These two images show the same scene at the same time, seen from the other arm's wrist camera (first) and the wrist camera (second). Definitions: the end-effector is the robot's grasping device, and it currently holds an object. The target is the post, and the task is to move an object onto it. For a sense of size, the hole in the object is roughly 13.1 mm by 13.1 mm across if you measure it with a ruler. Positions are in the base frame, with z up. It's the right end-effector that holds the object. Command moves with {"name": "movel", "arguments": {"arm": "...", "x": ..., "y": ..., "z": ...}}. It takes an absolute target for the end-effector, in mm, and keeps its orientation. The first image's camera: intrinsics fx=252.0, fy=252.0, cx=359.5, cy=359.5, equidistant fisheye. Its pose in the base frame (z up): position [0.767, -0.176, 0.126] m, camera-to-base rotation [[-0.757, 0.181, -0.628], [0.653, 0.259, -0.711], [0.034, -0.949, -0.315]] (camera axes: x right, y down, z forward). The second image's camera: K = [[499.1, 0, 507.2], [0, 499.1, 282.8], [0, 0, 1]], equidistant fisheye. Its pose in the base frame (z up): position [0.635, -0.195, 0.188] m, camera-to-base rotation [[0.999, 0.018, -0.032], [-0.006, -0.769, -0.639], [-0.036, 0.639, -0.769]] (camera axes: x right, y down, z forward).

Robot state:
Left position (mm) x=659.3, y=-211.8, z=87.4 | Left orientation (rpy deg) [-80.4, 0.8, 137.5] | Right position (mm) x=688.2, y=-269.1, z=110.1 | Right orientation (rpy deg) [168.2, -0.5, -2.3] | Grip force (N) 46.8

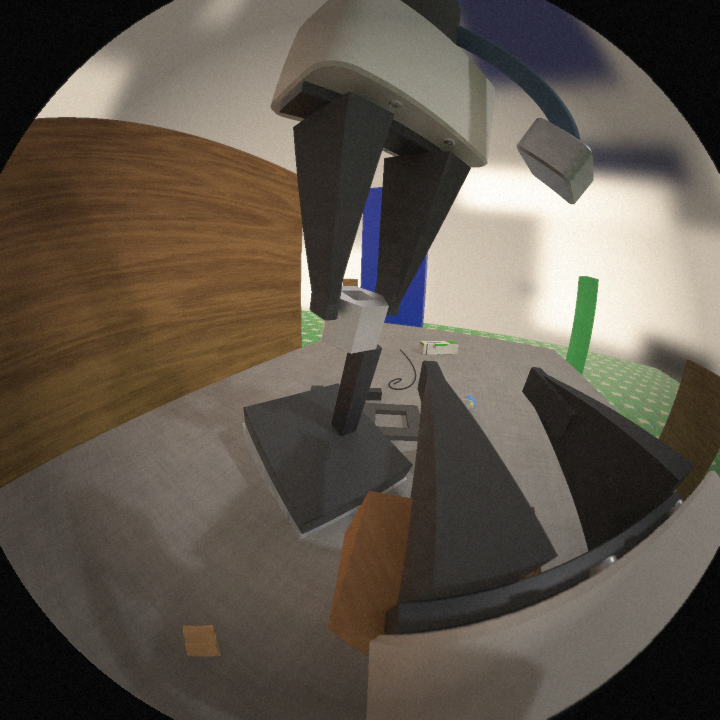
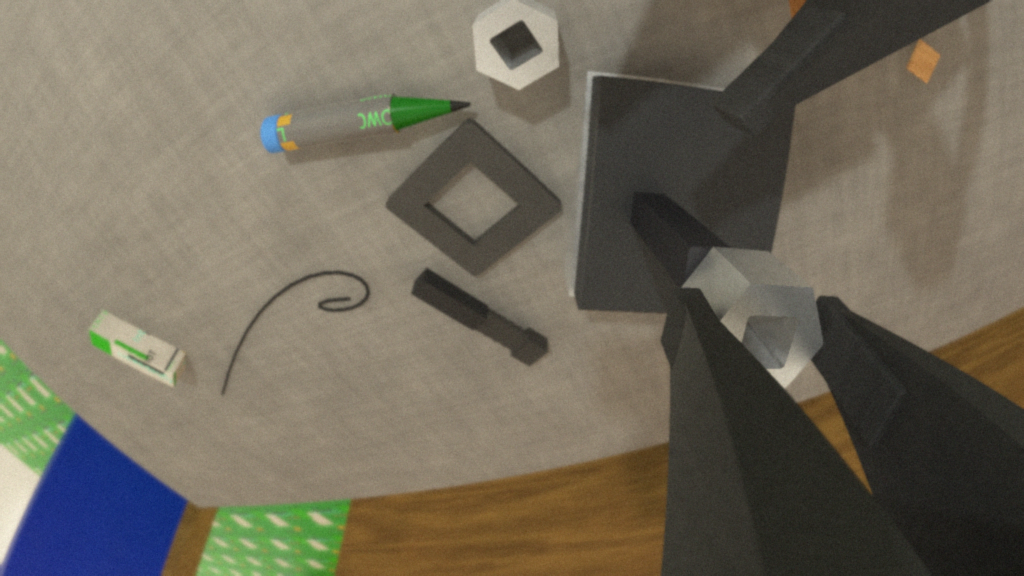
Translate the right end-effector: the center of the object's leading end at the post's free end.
{"name": "movel", "arguments": {"arm": "right", "x": 681.1, "y": -262.7, "z": 107.4}}
